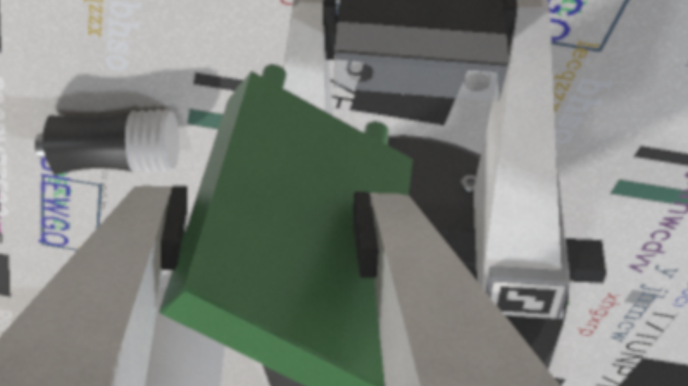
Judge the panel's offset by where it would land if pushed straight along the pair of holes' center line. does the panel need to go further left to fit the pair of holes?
no
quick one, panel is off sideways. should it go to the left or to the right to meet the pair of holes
to the right
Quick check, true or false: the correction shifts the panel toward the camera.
False
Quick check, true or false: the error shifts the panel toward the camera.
True
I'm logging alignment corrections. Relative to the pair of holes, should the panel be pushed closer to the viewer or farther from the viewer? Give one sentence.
It should be pushed farther from the viewer.
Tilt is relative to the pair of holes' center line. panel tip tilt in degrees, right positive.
6
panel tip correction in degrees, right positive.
-6
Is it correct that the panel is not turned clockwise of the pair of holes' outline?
No
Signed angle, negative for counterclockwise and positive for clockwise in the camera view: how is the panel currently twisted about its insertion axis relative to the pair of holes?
28°
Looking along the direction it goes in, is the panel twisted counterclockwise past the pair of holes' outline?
No.
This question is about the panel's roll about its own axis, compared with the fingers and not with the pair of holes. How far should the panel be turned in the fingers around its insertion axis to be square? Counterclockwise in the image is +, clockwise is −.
28°
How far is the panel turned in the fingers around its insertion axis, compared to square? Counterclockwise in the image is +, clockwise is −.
-28°
